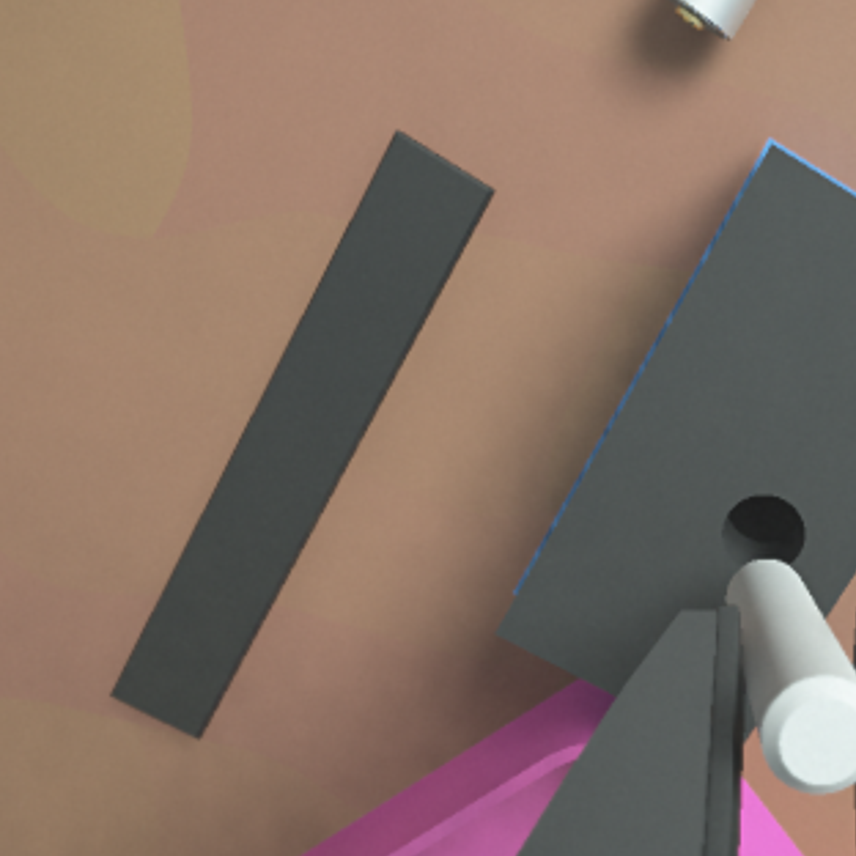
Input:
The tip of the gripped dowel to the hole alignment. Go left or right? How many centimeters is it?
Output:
0.0 cm

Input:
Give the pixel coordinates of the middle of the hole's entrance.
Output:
(763,534)

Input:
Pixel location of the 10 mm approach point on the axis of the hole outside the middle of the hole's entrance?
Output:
(762,557)

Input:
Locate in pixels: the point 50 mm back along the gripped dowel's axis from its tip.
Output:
(815,719)

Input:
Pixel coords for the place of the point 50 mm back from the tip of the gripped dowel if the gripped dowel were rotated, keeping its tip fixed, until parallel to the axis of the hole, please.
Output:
(759,792)

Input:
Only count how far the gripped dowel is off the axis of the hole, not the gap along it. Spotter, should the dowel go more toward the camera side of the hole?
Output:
Yes

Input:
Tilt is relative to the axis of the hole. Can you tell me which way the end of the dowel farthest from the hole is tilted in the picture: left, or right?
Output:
Right

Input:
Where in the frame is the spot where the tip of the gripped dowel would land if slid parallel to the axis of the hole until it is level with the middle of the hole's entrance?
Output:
(765,570)

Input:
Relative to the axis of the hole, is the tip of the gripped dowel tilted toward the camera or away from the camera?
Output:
away

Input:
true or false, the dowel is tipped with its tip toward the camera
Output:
false

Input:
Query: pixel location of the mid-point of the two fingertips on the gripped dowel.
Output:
(798,644)
